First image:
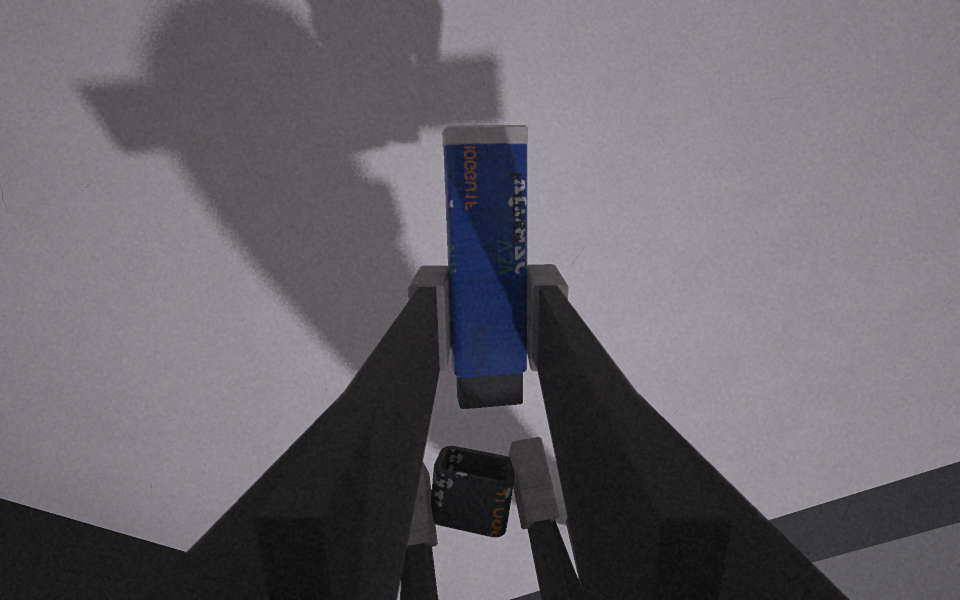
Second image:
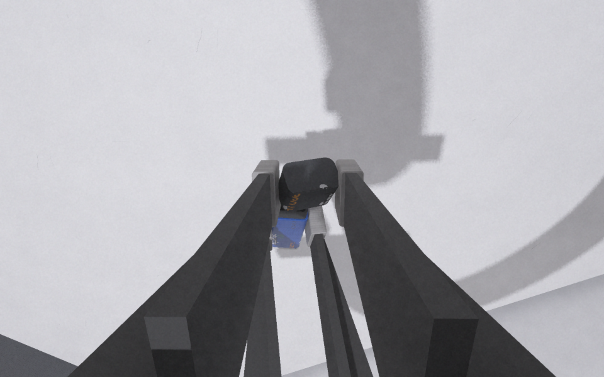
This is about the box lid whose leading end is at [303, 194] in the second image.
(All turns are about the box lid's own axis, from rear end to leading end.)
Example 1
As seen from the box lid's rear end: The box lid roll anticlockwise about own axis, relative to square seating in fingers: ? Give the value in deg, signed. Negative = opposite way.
+17.2

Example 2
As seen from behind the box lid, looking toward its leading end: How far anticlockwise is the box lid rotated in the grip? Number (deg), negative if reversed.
+17.2

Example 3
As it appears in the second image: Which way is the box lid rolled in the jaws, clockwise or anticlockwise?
anticlockwise

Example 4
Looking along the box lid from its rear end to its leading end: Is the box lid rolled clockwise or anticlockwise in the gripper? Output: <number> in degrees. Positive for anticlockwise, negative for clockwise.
+17.2
